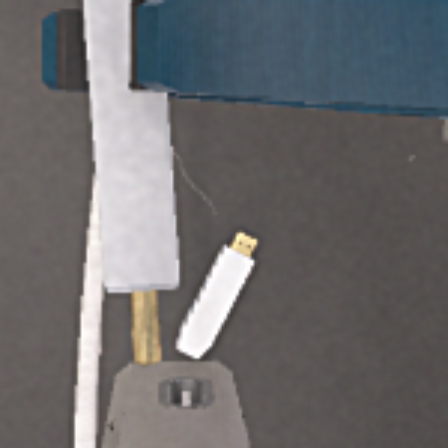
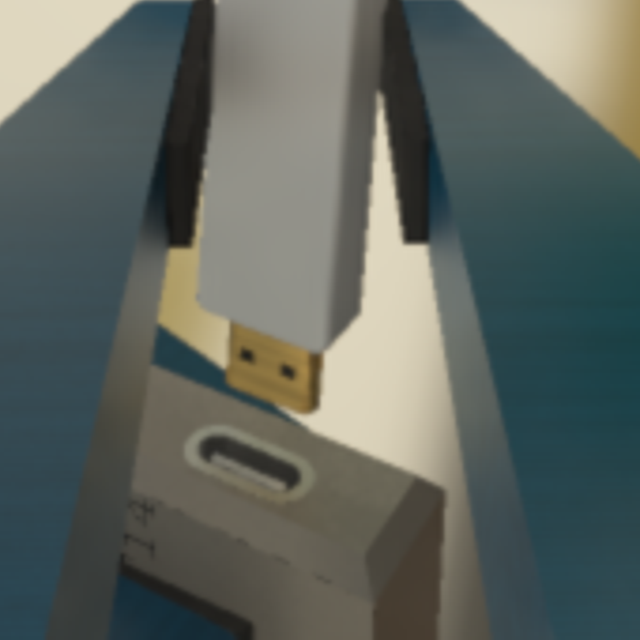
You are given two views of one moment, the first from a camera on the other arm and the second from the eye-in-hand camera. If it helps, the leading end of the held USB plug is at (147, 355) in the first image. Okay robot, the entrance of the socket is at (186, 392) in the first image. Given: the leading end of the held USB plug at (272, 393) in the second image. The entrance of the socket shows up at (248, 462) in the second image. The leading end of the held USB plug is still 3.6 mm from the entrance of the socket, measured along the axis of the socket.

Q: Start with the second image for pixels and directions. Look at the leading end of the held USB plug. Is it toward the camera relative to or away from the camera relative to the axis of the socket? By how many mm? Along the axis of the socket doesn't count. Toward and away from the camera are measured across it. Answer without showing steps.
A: away, 3.1 mm
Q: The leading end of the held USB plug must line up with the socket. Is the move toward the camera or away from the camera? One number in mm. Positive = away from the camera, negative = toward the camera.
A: -3.1
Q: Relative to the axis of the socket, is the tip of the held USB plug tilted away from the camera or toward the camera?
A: toward
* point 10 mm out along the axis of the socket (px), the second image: (251, 345)
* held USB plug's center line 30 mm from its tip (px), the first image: (125, 30)
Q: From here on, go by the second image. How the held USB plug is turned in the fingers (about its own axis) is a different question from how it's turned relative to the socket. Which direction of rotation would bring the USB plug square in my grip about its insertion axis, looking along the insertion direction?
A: Counterclockwise
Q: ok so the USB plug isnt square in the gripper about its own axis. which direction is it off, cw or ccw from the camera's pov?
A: cw
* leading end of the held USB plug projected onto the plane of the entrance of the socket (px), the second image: (271, 434)
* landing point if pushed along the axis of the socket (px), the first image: (148, 393)
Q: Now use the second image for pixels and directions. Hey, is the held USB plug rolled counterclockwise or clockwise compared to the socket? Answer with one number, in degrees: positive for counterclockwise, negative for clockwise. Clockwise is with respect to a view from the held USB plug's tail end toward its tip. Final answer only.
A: 2
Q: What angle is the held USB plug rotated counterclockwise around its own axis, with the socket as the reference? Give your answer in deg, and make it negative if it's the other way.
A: 2
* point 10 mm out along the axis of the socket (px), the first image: (184, 287)
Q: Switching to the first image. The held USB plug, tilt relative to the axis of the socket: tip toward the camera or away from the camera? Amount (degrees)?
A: toward, 1°
